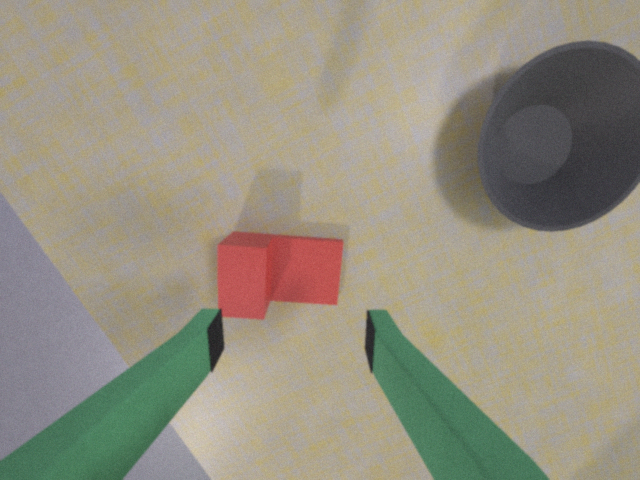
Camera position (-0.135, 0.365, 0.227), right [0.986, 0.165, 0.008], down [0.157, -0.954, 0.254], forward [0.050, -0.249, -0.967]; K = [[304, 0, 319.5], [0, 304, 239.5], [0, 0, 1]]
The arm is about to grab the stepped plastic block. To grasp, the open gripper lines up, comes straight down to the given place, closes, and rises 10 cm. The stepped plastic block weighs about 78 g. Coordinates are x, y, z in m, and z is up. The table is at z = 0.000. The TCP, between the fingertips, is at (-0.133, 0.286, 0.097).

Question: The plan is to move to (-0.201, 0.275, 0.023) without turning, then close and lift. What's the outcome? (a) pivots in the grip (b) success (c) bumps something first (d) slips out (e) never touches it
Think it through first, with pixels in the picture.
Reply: Open fingertips: (157, 273) and (254, 274)
Their height above the table: 0.023 m
Way in: a finger hits the stepped plastic block at (248, 267).
Answer: c

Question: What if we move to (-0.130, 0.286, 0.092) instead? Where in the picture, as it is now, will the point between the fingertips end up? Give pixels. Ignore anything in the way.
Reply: (301, 325)

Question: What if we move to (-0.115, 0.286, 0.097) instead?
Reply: (332, 334)
